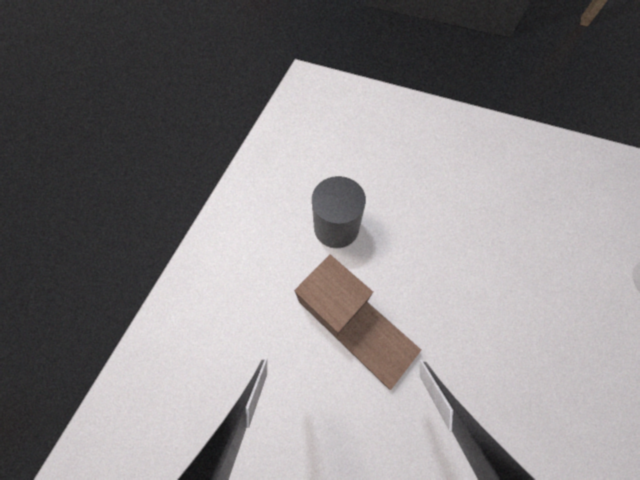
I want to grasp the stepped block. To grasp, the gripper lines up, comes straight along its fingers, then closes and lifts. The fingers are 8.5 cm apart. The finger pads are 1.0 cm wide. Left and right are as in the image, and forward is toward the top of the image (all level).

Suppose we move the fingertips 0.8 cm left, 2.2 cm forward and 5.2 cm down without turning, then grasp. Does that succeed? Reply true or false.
false
